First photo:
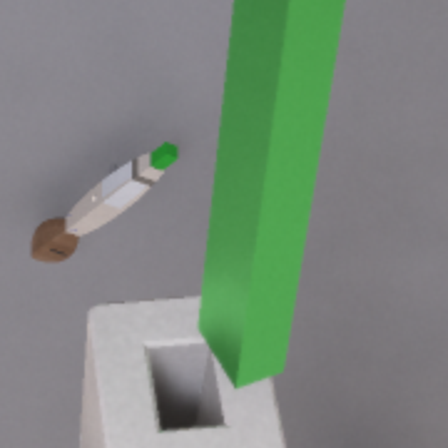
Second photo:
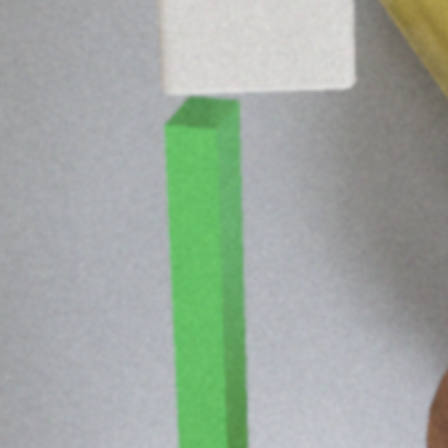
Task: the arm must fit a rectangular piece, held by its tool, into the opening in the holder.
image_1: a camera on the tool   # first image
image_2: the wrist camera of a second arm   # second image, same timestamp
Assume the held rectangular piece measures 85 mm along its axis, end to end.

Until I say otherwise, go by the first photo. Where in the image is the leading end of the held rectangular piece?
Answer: [240, 349]
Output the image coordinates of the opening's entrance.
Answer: [186, 383]
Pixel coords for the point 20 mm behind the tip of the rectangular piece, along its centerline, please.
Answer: [260, 204]
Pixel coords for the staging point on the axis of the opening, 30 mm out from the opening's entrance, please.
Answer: [215, 203]
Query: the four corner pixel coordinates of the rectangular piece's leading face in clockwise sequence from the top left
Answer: [197, 328], [244, 312], [283, 371], [235, 389]
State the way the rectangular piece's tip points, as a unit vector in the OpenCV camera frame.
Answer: [-0.04, 0.74, 0.67]
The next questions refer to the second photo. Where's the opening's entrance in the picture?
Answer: [253, 69]
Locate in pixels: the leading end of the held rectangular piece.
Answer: [202, 112]
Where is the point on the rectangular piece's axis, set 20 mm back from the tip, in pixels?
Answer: [209, 300]
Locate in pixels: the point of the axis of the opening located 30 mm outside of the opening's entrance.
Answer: [265, 375]
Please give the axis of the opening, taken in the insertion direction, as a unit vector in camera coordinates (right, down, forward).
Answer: [-0.05, -0.99, -0.15]
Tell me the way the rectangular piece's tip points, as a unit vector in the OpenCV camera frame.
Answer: [-0.06, -0.95, -0.30]
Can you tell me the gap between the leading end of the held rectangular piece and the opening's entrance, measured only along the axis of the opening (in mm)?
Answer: 4
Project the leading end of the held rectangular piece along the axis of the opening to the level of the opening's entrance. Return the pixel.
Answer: [200, 69]
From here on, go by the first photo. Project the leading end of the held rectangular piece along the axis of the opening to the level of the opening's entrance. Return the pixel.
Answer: [235, 371]
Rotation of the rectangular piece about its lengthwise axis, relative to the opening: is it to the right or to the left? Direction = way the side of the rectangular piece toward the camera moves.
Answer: Right
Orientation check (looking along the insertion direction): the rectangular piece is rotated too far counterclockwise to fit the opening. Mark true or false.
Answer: True
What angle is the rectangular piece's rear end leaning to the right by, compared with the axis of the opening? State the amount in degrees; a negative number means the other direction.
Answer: -2
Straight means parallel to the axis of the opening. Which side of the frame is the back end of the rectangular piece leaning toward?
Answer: Left
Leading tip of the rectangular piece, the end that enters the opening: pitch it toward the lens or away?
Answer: Away
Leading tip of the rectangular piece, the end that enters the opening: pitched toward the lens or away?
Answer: Toward the lens
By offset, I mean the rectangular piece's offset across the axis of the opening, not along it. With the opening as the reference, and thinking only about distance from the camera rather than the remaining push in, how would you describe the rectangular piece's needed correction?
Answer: Closer to the camera
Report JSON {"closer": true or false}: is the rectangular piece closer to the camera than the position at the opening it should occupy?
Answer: {"closer": false}
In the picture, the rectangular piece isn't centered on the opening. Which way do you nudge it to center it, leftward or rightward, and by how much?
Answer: Leftward, 4 mm
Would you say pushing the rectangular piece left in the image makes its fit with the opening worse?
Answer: No
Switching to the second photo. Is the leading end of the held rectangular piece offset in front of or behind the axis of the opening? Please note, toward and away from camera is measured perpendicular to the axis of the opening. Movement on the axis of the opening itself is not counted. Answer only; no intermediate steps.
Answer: Behind
